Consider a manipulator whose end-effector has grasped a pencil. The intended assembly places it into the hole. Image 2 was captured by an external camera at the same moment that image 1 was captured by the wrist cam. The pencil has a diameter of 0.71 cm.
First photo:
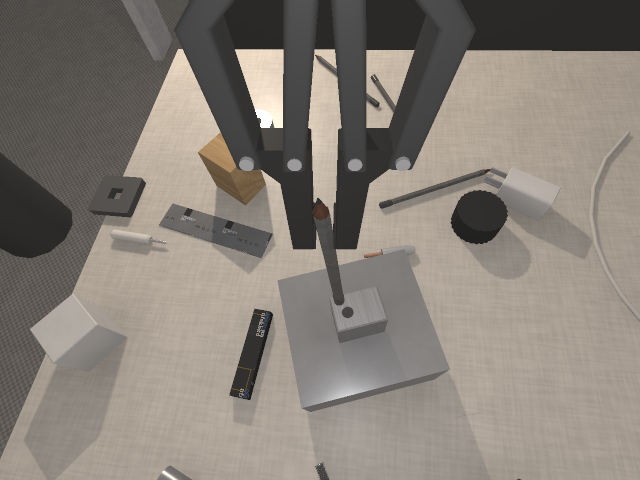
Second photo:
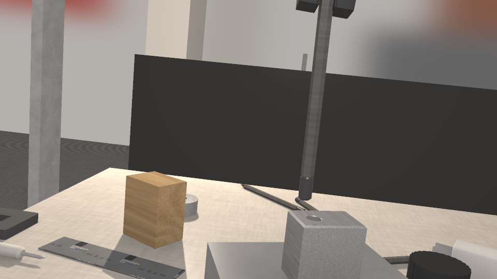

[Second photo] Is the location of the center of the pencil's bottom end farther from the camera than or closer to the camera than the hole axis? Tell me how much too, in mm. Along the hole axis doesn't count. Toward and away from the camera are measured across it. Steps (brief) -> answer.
The second photo: lower end at [304, 199], hole at [314, 218]
The first photo: lower end at [339, 300], hole at [347, 312]
Let g be the gap along the axis, d the offset away from the second photo's camera, and s the offset to the right in the second photo
s ≈ -6.2 mm
In the second photo it looks 9.3 mm out along the axis: 0.95 g + 0.31 d = 9.3
In the first photo it looks 7.8 mm out along the axis: 0.28 g + 0.94 d - 0.2 s = 7.8
Solving: g = 8.3 mm, d = 4.5 mm
Final answer: Farther, 4.5 mm
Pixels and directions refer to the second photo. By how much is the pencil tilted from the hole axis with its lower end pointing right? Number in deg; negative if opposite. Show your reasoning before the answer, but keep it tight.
Lower end at [304, 199]
50 mm back along its center line: [314, 106]
If it were straight, that would be at [316, 106]
The difference has a component of 1.2 px left
At about 1.97 px/mm, that's 1.2 / 1.97 = 0.6 mm
Its rear end leans asin(0.6 / 50) = 1° that way, so its lower end points right
Final answer: 1
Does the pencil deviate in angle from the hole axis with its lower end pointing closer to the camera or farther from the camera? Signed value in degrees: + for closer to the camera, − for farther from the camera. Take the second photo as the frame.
-3
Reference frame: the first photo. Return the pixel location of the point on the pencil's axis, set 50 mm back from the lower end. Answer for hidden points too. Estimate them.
[334, 275]
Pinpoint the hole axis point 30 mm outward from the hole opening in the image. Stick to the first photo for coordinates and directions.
[346, 298]
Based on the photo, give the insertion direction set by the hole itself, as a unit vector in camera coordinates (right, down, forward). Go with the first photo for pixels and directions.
[0.07, 0.45, 0.89]
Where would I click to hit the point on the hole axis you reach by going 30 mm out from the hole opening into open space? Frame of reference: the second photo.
[321, 162]
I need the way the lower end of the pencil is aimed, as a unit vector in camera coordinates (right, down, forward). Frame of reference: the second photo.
[-0.08, 0.98, 0.20]
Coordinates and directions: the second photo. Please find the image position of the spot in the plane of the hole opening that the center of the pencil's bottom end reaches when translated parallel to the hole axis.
[302, 213]
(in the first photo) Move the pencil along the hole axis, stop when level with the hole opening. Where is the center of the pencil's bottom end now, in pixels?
[339, 304]
